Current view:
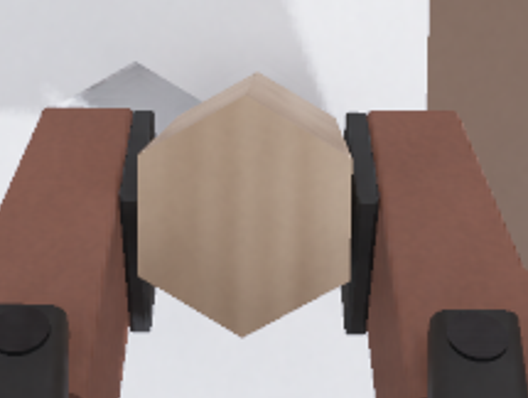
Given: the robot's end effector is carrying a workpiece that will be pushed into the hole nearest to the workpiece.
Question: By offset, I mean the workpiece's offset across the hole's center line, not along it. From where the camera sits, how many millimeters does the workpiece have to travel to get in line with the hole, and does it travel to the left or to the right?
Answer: 15.9 mm, to the left
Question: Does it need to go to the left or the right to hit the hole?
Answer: left
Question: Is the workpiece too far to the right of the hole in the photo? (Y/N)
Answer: Y
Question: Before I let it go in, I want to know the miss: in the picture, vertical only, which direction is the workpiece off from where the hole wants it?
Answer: Up
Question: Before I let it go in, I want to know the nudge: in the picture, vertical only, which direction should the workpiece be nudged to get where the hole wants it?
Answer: Down
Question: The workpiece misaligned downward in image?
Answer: No
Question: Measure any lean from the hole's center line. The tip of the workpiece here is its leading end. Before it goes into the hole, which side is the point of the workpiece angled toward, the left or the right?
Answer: It's angled toward the left.
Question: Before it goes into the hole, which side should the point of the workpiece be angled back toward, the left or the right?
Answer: It should be angled back toward the right.
